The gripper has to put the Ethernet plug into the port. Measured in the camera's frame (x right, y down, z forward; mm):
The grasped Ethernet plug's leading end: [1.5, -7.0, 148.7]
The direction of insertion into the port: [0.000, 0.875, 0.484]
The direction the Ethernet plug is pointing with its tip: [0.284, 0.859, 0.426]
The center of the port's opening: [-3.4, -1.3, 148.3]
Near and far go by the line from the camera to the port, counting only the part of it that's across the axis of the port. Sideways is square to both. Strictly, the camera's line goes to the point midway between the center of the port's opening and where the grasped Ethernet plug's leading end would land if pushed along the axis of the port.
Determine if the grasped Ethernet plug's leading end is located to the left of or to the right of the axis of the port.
right

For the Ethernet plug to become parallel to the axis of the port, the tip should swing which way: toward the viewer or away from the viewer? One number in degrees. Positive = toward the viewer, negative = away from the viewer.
-3

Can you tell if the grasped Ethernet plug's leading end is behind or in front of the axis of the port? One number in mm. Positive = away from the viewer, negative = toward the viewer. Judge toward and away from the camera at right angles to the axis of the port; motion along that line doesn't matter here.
3.0

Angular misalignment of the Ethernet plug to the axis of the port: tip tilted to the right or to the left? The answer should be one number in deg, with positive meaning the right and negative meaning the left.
16
